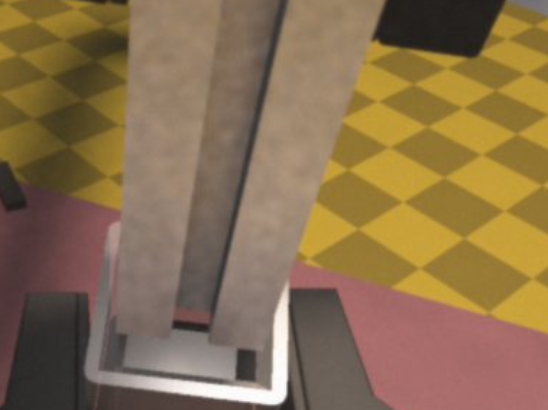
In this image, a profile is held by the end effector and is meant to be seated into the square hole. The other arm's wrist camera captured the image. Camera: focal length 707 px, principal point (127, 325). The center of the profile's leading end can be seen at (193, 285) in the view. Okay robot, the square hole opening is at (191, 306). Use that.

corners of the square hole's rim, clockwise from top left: (131, 242), (263, 257), (258, 376), (114, 359)
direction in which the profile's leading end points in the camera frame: [-0.04, 0.59, 0.81]
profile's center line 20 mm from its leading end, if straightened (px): (216, 157)
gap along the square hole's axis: 4.7 mm
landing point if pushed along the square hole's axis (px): (189, 307)

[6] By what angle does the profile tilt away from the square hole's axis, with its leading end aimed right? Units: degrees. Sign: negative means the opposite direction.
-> 0

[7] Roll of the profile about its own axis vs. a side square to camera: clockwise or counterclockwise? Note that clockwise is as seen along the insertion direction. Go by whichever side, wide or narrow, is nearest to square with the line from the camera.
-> counterclockwise

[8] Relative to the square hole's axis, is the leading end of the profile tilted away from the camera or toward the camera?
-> toward

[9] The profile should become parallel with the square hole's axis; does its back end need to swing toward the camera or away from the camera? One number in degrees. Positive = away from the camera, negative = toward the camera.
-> -7
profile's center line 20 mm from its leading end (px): (221, 136)
